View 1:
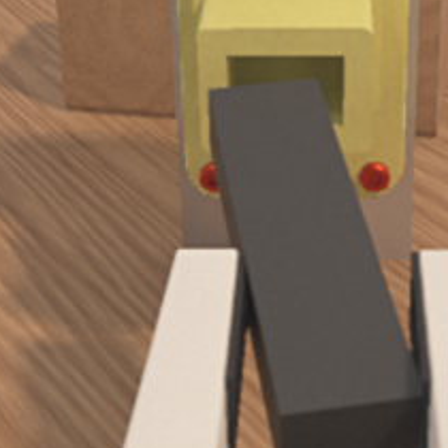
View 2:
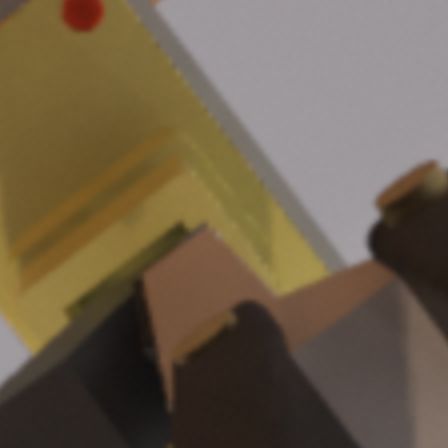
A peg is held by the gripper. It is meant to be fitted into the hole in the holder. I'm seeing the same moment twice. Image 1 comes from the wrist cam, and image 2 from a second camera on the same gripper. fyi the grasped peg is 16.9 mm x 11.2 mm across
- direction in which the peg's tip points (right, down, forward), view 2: [0.25, -0.22, 0.94]
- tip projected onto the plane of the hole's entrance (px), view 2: [172, 287]
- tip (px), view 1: [263, 113]
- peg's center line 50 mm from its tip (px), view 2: [73, 418]
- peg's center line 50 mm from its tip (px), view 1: [325, 342]
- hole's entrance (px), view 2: [152, 305]
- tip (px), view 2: [175, 299]
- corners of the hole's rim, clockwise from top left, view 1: [226, 55], [344, 54], [343, 127], [229, 127]
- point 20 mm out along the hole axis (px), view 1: [282, 151]
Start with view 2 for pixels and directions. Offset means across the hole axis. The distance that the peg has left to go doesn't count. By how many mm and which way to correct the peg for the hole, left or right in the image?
2.4 mm left
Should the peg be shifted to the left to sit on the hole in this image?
Yes
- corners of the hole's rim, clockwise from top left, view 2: [61, 310], [181, 219], [243, 300], [124, 389]
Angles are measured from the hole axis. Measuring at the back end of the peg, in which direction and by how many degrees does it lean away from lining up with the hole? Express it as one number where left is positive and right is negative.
+14.3°
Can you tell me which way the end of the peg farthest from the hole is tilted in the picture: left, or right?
Left
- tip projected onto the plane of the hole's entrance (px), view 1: [264, 93]
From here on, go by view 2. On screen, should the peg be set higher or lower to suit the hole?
lower
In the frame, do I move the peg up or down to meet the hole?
down
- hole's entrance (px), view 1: [285, 91]
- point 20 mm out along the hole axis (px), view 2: [161, 346]
